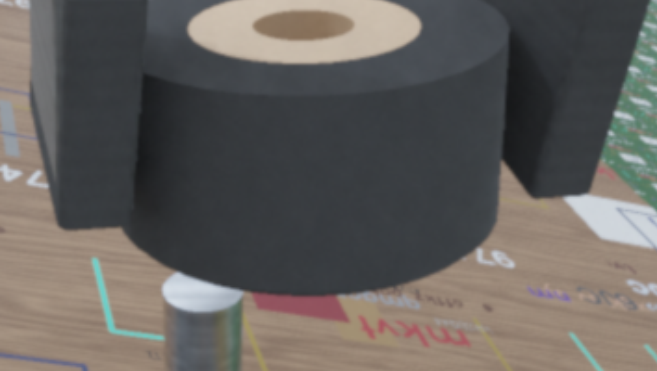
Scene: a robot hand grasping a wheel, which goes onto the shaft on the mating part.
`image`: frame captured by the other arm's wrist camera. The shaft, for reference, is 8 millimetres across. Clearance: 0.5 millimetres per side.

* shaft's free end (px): (202, 289)
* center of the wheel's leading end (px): (304, 206)
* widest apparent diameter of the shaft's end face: 80 px
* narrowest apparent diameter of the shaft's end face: 44 px
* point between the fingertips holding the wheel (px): (303, 150)
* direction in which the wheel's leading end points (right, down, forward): [0.04, 0.92, 0.38]
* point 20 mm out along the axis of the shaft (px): (202, 105)
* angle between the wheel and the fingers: 12 deg
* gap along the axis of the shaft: 10.9 mm
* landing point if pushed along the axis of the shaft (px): (300, 304)
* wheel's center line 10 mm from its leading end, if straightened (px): (307, 108)

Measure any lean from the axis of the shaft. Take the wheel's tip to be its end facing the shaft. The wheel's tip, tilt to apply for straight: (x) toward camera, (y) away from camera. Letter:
y

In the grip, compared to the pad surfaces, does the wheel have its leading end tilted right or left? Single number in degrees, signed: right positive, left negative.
5

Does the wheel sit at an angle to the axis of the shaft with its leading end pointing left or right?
right

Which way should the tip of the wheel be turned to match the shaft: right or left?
Left

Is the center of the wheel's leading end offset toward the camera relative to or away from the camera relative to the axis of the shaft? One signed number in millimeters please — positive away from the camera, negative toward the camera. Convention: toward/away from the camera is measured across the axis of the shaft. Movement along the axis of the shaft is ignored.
-2.3

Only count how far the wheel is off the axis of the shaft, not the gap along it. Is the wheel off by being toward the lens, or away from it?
Toward the lens, 2.3 mm.
